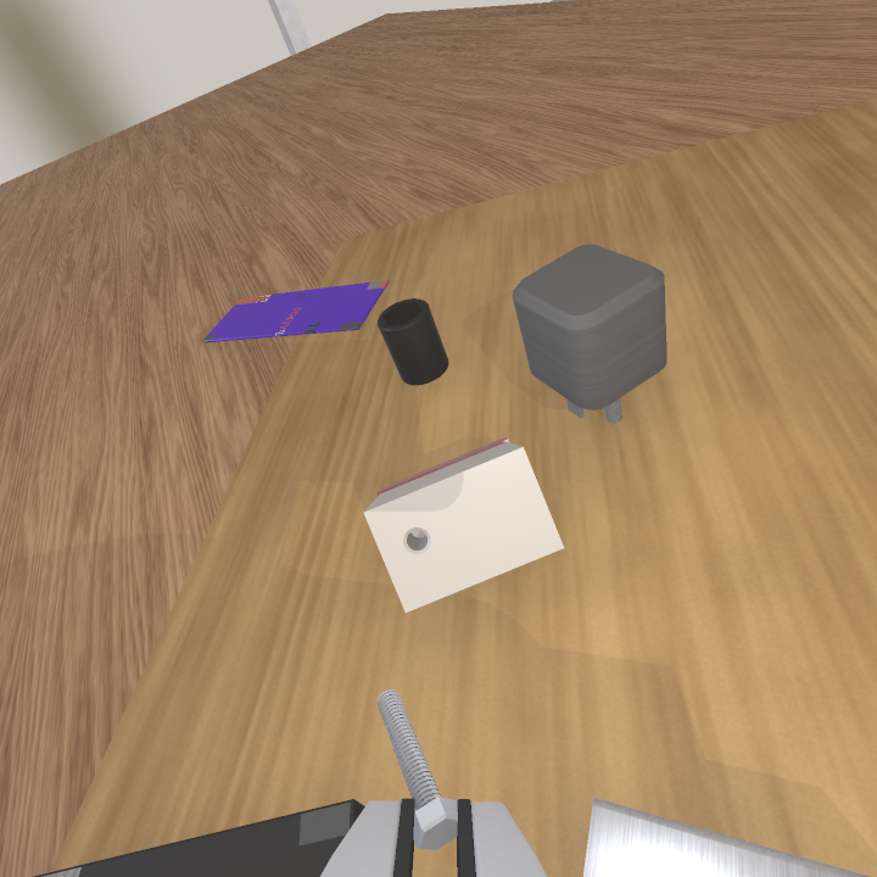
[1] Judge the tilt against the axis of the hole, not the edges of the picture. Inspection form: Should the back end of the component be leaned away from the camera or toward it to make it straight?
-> The back end should be leaned 18° toward the camera.
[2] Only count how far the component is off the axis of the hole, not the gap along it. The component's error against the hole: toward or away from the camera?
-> Away
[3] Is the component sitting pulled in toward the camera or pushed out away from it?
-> Pushed out away from the camera, 20.7 mm.
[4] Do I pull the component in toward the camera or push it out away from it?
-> Pull it in toward the camera, 20.7 mm.
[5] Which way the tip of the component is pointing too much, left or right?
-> It points too much to the left.
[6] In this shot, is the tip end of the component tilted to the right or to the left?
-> It's tilted to the left.
